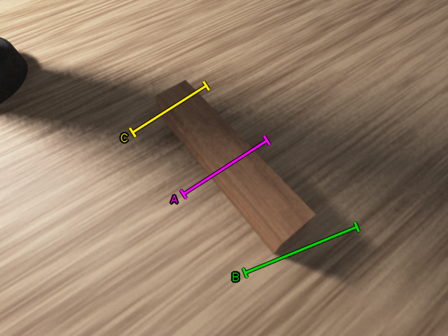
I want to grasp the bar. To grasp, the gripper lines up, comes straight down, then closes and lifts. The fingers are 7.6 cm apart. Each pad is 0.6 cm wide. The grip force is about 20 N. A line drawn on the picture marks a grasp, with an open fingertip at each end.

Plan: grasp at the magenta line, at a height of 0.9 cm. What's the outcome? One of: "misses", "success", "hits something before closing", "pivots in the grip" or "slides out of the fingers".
success
